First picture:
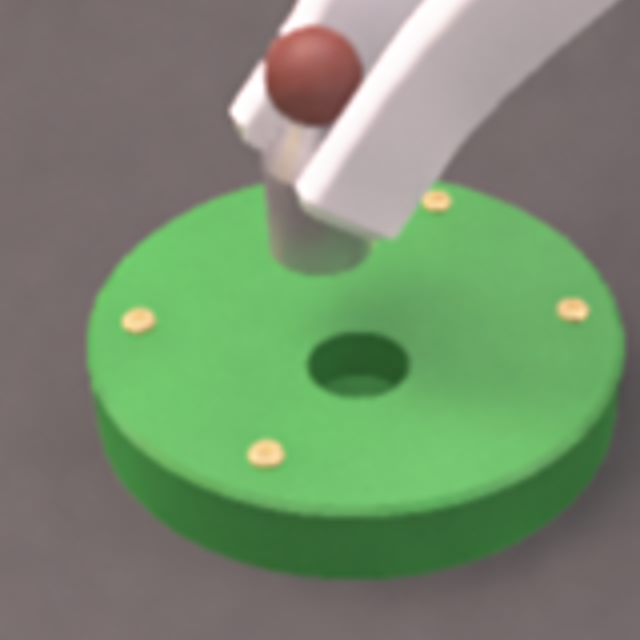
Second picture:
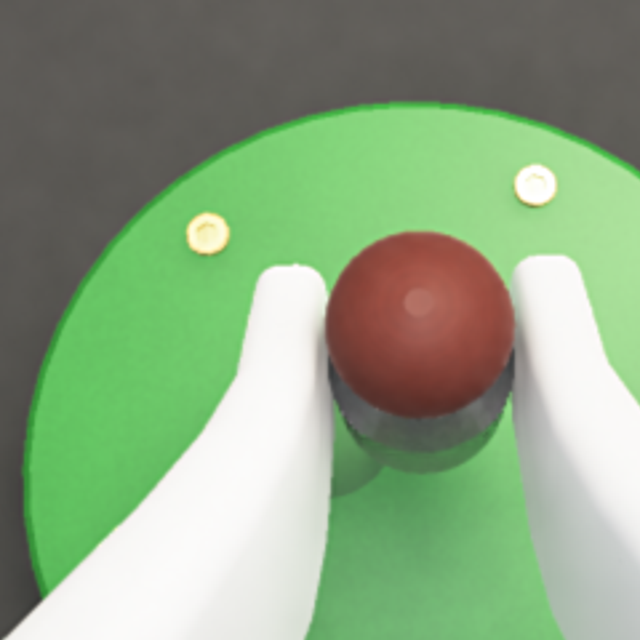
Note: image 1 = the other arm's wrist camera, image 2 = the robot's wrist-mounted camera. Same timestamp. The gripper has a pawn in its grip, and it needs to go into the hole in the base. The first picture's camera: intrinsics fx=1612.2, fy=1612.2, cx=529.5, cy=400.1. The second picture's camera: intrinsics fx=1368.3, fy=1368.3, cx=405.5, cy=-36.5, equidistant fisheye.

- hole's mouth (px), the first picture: [358, 364]
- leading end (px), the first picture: [321, 246]
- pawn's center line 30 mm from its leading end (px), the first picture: [313, 64]
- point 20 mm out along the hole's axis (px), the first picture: [357, 254]
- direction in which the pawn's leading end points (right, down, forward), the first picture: [-0.05, 0.73, 0.68]
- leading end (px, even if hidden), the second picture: [422, 393]
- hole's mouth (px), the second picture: [321, 424]
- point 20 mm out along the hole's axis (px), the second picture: [305, 393]
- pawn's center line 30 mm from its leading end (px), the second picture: [419, 318]
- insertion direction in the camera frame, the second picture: [0.01, 0.46, 0.89]
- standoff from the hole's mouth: 14.9 mm
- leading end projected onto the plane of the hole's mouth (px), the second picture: [422, 416]
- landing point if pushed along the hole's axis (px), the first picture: [323, 326]
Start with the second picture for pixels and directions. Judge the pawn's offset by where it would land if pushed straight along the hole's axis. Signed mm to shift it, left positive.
10.2 mm
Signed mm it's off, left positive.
-10.2 mm
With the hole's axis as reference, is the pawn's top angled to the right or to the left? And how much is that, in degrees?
0 degrees
